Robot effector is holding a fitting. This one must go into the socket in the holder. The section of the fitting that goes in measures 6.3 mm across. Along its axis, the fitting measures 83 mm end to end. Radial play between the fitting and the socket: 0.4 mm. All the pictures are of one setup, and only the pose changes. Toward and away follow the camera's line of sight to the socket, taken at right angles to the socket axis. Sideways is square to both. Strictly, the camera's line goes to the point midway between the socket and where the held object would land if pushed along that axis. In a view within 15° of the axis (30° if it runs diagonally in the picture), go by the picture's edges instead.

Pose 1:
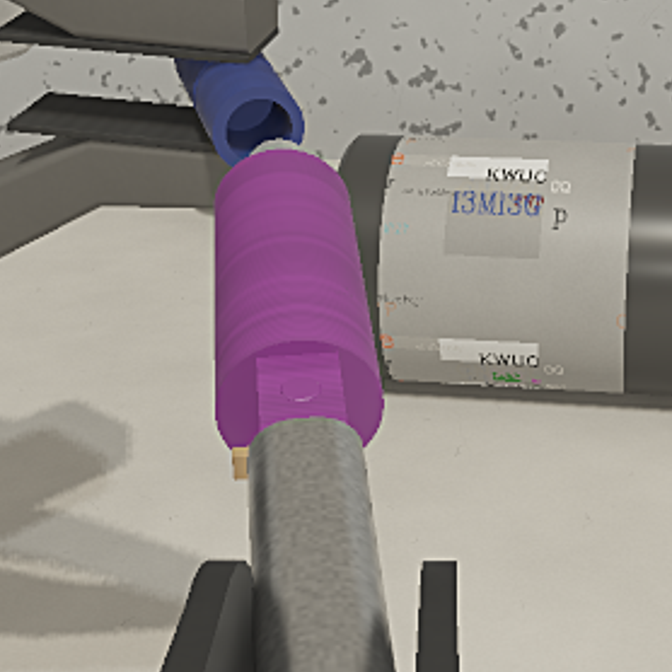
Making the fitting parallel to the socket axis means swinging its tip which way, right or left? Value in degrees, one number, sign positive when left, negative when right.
11
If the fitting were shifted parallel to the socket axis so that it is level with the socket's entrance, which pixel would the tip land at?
(257, 129)
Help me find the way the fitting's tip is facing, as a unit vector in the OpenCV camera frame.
[-0.16, -0.54, 0.83]

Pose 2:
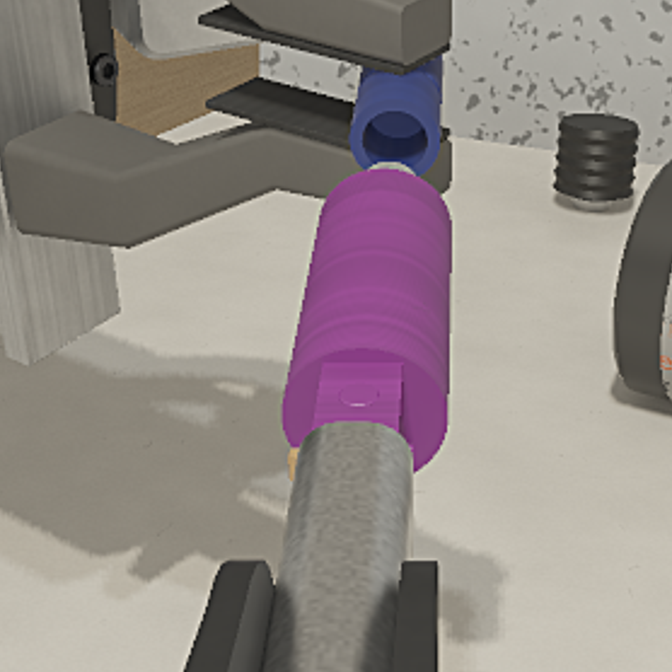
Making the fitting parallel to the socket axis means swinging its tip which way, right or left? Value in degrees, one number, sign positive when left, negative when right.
0
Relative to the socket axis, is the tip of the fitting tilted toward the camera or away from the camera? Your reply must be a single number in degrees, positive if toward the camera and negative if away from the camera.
0
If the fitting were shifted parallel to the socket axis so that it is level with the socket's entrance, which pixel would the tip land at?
(394, 141)
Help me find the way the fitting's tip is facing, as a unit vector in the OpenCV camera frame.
[-0.01, -0.51, 0.86]

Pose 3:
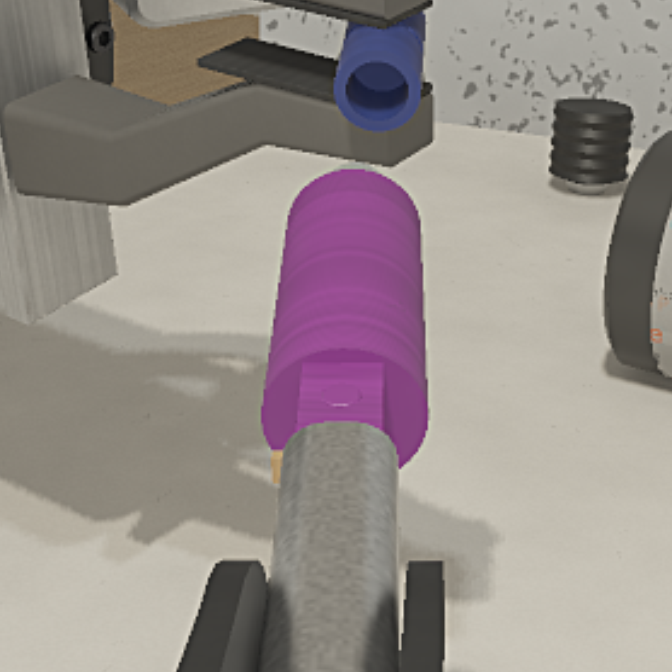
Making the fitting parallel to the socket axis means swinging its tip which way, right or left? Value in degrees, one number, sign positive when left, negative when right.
-3
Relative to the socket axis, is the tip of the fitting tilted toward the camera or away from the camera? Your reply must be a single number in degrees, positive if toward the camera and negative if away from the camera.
-1
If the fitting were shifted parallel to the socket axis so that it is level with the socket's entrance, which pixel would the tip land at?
(368, 110)
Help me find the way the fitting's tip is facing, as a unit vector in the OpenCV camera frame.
[-0.06, -0.50, 0.86]

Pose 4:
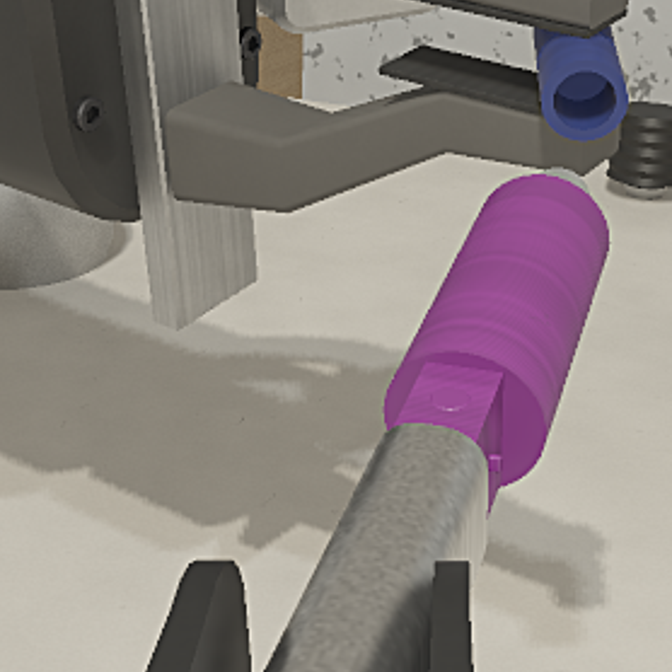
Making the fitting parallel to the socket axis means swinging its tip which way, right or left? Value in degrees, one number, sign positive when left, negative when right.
14
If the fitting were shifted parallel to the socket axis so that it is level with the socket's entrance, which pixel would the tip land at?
(549, 112)
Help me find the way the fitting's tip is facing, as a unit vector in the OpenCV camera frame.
[0.23, -0.49, 0.84]

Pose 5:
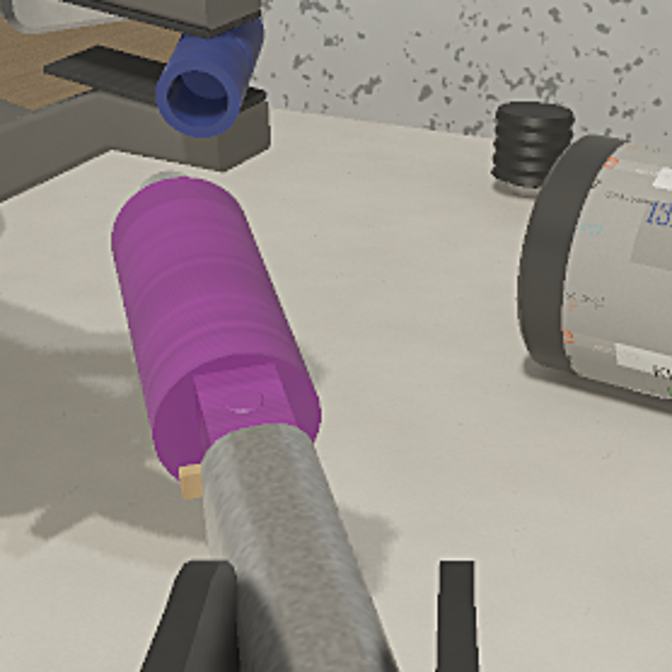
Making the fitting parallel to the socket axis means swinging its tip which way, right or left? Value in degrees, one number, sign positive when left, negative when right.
-16
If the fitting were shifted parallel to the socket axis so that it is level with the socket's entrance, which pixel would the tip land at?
(212, 90)
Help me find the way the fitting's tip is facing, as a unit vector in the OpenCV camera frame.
[-0.32, -0.49, 0.81]

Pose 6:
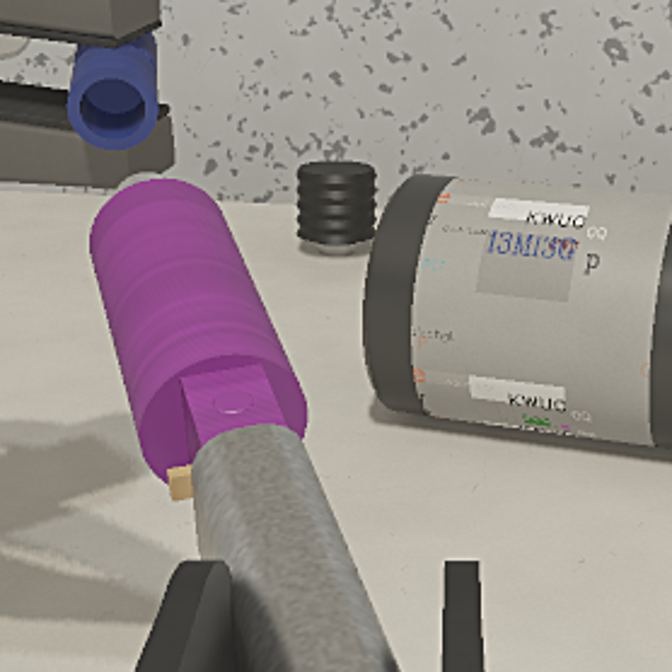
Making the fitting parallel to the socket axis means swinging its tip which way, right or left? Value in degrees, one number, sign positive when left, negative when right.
-9
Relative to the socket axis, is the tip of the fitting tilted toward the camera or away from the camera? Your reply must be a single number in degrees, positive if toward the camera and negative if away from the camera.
2
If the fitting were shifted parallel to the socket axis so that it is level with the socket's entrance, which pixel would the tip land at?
(146, 122)
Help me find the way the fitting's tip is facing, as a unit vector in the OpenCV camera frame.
[-0.35, -0.48, 0.80]

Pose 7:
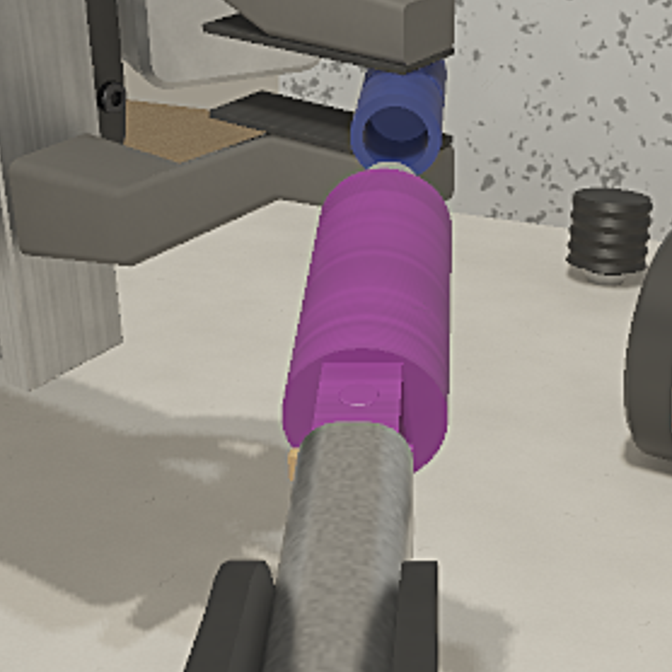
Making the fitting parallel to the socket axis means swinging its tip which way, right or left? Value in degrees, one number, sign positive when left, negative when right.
-2
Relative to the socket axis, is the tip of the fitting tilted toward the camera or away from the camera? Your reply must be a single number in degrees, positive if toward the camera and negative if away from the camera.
4
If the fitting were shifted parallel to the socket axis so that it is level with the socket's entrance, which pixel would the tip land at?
(396, 151)
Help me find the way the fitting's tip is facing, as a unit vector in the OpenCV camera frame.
[-0.01, -0.51, 0.86]

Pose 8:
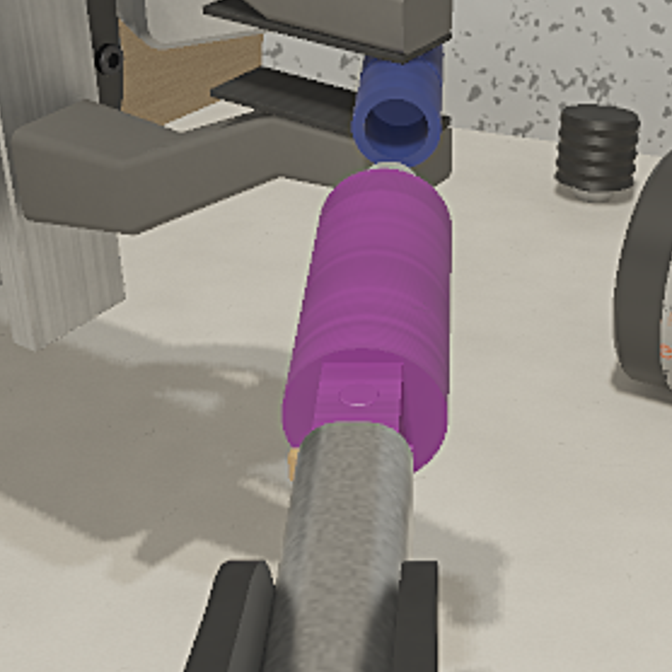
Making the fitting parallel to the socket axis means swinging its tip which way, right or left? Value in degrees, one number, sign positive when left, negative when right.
0
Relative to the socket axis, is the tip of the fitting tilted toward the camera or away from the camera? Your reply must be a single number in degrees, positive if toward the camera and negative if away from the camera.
0
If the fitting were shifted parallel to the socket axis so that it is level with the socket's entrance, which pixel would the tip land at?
(396, 128)
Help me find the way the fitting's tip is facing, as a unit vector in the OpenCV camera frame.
[-0.01, -0.51, 0.86]
